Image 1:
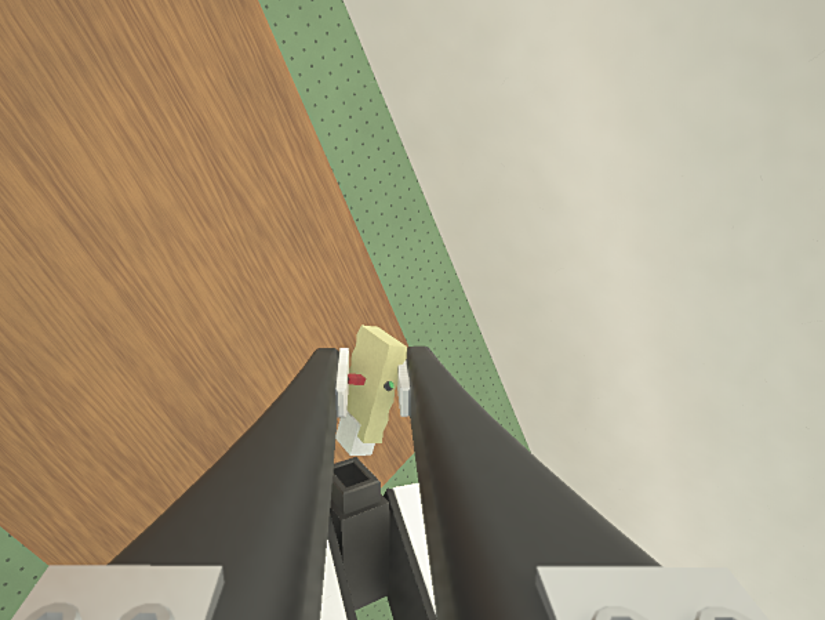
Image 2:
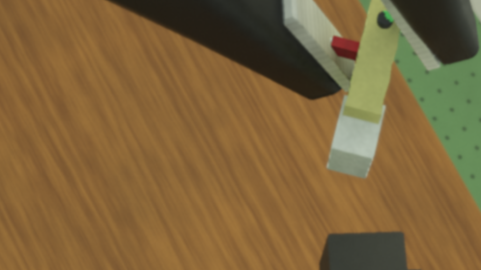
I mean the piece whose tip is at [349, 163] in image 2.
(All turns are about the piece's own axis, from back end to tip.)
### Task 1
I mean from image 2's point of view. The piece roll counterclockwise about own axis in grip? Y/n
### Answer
no

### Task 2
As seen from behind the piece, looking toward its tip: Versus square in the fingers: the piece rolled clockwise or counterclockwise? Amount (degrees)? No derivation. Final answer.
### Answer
counterclockwise, 30°

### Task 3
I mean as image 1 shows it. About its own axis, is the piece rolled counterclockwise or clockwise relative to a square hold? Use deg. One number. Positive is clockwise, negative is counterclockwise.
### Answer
-30
